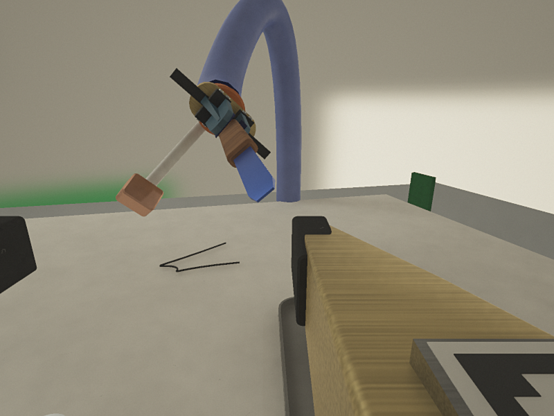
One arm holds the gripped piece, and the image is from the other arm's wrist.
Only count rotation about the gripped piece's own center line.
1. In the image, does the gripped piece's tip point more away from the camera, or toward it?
toward
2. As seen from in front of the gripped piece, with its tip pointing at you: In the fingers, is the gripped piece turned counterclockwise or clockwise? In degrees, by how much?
9 degrees clockwise
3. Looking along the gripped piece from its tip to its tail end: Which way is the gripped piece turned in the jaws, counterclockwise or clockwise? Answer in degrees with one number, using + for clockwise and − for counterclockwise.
9
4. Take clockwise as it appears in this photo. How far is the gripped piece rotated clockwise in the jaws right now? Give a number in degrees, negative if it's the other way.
9
